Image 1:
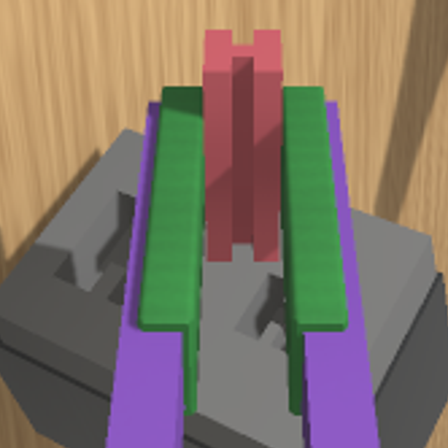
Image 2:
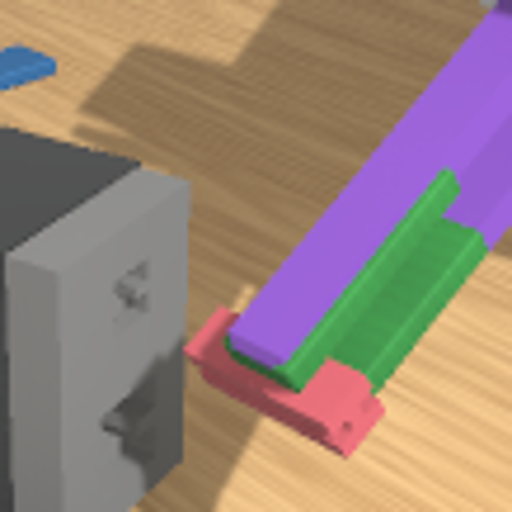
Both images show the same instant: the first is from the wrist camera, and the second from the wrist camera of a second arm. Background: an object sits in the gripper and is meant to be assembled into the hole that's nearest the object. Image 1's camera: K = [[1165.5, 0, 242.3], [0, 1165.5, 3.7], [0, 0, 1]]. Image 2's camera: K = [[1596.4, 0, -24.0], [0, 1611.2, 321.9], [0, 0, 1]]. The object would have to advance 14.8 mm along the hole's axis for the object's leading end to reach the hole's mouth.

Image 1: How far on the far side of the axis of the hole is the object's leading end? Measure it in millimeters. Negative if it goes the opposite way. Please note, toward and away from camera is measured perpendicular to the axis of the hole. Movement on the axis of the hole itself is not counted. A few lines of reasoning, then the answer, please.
Image 1: leading end at (242, 237), hole at (282, 313)
Image 2: leading end at (213, 345), hole at (131, 298)
Let g be the gap along the axis, d the offset away from image 1's camera, and s the offset to the right in image 1
s ≈ -2.0 mm
In image 1 it looks 10.3 mm out along the axis: 0.55 g + 0.83 d + 0.01 s = 10.3
In image 2 it looks 13.8 mm out along the axis: 0.88 g - 0.1 d - 0.46 s = 13.8
Solving: g = 14.9 mm, d = 2.5 mm
=> 2.5
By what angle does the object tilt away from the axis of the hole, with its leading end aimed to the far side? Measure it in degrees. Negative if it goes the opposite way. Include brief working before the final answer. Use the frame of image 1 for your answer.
Leading end at (242, 237)
20 mm back along its center line: (242, 106)
If it were straight, that would be at (210, 134)
The difference has a component of 21.4 px to the far side
At about 6.34 px/mm, that's 21.4 / 6.34 = 3.4 mm
Its rear end leans asin(3.4 / 20) = 10° that way, so its leading end points to the near side
=> -10
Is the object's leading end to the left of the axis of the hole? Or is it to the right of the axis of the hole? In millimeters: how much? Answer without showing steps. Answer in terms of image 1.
left, 2.0 mm
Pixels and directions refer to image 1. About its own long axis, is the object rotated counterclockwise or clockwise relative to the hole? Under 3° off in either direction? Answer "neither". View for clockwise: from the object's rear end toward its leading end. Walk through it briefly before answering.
Across its leading end, its midline runs from (207, 237) to (278, 237)
Matched to the hole, that would run from (213, 225) to (273, 250)
So it's rolled about 32° counterclockwise
=> counterclockwise
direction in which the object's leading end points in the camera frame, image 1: [0.00, 0.87, 0.50]
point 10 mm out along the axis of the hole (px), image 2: (187, 316)
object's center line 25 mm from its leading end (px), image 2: (340, 409)
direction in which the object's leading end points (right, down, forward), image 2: [-0.59, -0.34, 0.73]
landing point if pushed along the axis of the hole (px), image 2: (129, 317)
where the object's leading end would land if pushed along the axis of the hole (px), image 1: (263, 302)
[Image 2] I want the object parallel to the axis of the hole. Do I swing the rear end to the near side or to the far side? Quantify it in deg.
far side, 15°
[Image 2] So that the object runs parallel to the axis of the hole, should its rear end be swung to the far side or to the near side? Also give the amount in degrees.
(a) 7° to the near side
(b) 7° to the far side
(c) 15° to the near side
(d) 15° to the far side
d
